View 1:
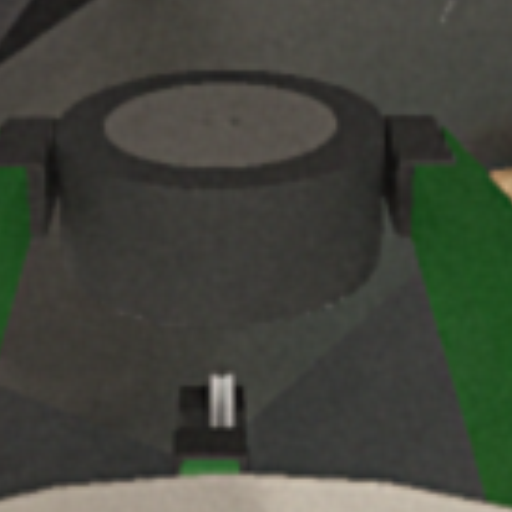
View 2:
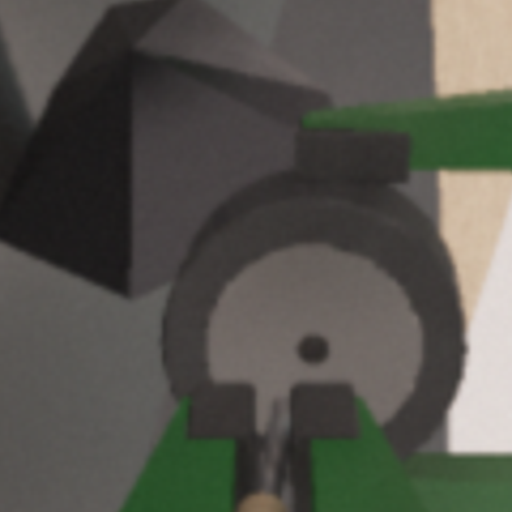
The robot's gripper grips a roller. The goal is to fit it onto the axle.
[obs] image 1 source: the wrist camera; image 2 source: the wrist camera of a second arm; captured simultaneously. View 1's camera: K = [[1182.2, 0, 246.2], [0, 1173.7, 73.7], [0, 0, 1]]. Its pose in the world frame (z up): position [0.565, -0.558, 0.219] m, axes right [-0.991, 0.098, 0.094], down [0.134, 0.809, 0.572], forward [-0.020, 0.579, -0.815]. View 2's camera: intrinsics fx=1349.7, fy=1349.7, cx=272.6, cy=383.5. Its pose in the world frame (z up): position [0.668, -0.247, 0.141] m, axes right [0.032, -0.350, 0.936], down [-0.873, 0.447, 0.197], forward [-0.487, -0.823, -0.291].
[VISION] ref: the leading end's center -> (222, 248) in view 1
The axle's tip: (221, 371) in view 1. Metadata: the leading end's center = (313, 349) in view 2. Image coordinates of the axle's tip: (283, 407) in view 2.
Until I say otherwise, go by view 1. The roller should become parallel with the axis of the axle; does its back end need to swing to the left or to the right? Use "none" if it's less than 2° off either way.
none

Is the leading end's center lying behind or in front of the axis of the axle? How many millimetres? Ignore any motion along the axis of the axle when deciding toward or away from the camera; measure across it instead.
In front, 3 mm

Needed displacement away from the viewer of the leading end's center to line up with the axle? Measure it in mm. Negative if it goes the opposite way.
3

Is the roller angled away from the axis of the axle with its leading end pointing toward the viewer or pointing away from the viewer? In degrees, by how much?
Toward, 1°
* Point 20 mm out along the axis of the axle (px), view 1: (221, 265)
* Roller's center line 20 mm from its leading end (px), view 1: (220, 130)
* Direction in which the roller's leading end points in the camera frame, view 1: [0.01, 0.95, 0.32]
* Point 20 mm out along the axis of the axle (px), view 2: (293, 358)
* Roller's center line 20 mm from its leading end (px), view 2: (318, 308)
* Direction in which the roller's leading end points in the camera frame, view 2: [-0.07, 0.38, -0.92]
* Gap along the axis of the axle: 24 mm
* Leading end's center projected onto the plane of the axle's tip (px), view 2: (303, 409)
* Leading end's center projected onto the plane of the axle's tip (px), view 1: (223, 381)
